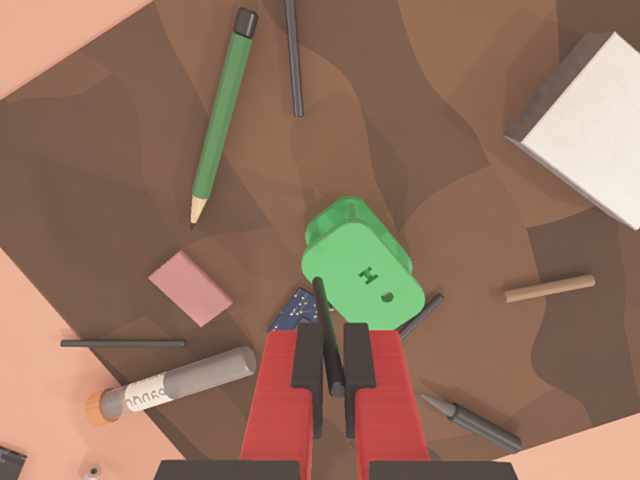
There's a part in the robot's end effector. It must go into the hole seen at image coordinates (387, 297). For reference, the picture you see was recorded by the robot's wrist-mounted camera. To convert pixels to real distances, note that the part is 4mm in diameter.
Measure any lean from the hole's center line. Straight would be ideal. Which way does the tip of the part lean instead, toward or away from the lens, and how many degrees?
Away from the lens, 7°

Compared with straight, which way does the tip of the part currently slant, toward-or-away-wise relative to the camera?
Away from the camera

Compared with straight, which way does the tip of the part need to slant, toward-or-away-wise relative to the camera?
Toward the camera

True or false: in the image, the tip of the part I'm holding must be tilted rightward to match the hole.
True

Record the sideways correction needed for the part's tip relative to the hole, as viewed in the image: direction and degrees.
Right, 6°

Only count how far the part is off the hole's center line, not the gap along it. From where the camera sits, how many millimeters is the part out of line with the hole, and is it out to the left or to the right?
25 mm, to the left

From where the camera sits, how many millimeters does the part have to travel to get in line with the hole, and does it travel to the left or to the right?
25 mm, to the right

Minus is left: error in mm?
-25 mm

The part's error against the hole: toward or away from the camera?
Toward

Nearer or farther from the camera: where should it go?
farther
